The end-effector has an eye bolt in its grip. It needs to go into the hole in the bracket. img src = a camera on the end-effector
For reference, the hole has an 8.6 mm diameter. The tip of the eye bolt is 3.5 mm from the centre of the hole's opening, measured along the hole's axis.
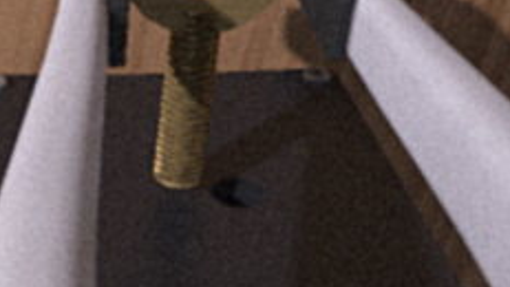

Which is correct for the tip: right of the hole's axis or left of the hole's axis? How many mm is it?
10 mm left

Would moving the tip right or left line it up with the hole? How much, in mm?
10 mm right

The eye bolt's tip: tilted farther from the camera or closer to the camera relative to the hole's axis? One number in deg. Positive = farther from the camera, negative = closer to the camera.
-3

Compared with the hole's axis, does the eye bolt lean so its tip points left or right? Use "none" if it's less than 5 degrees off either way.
none

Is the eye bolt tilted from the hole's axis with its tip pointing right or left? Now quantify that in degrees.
1 degree left

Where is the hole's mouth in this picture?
x=237, y=192

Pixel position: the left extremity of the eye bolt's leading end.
x=154, y=172

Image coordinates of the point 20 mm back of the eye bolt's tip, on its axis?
x=191, y=65

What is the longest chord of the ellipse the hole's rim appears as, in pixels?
52

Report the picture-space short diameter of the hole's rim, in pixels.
31

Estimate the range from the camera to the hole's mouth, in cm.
15.1 cm

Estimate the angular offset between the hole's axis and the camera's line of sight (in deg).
54

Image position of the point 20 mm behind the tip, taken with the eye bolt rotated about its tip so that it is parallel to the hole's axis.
x=187, y=67
